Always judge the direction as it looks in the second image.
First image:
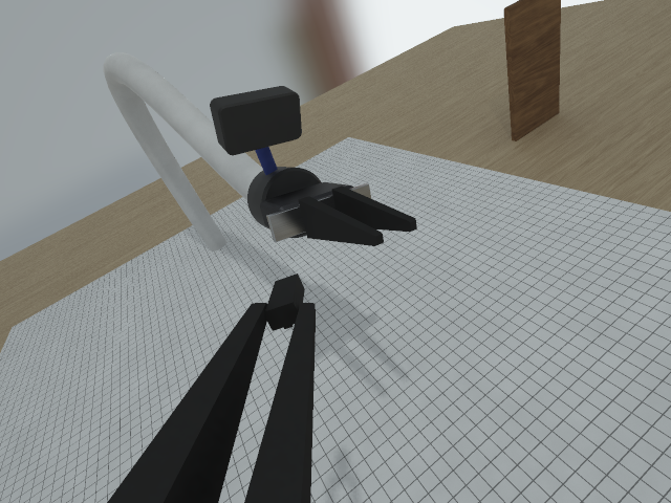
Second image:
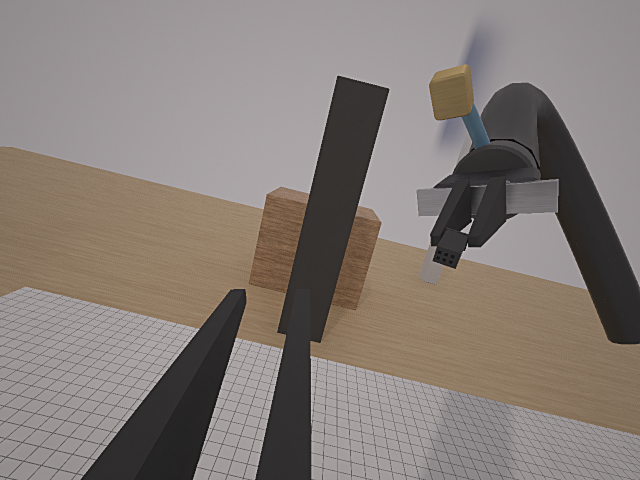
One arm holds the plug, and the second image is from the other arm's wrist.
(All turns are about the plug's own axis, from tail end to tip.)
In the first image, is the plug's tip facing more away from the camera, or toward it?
Away
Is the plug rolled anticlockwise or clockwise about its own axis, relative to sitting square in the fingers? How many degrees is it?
Clockwise, 20 deg
